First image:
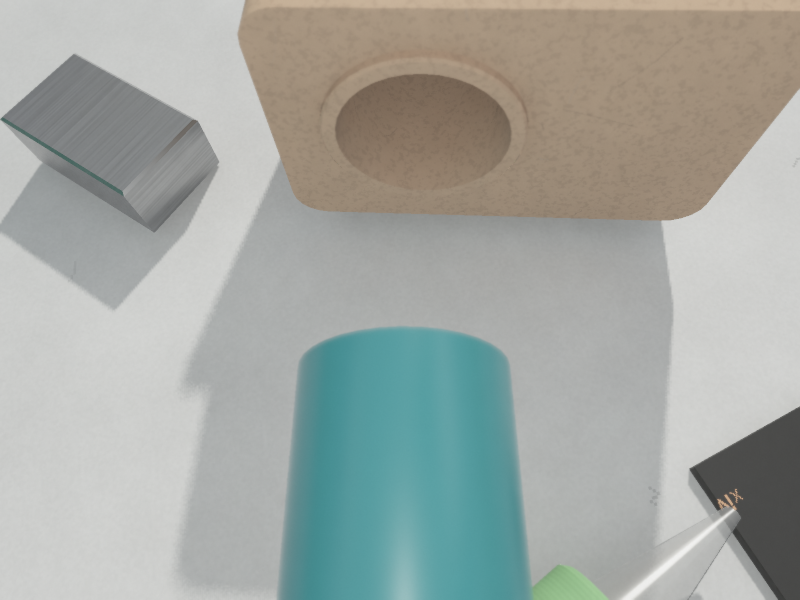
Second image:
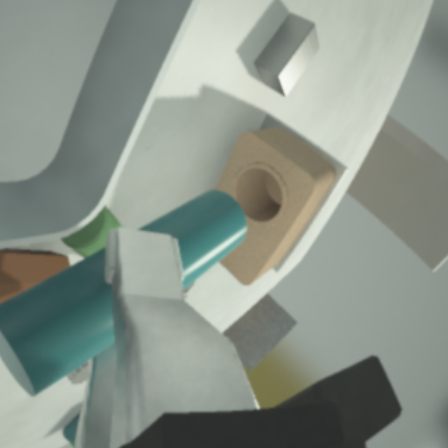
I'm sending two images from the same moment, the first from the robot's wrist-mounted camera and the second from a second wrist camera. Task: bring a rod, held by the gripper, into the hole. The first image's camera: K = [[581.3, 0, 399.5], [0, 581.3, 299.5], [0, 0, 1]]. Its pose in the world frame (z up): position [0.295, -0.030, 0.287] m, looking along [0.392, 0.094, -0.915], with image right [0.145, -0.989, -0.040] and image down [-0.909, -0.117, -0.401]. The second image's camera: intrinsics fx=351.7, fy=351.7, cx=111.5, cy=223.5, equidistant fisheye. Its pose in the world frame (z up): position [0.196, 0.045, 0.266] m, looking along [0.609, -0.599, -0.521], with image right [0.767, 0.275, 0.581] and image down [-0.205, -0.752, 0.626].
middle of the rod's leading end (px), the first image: (403,373)
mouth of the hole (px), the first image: (422,140)
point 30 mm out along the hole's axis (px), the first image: (413,319)
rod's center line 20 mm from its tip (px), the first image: (404,549)
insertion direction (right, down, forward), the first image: [0.06, -0.92, 0.40]
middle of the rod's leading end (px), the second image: (219,220)
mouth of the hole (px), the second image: (258,195)
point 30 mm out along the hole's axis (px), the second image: (224,210)
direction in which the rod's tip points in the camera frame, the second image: [0.74, -0.37, 0.56]
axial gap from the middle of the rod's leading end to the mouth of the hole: 38.8 mm
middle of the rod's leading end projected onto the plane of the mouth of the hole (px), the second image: (264,199)
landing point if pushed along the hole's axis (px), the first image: (418,123)
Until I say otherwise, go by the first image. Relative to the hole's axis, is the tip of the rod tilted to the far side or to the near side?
far side
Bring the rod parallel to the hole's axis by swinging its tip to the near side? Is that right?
yes
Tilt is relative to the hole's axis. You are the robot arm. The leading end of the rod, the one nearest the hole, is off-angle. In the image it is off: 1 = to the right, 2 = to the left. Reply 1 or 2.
2
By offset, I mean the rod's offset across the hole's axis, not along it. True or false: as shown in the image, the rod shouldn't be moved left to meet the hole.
True
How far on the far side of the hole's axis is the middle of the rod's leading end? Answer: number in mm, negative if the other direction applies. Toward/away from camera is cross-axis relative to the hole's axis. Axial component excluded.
-3.8
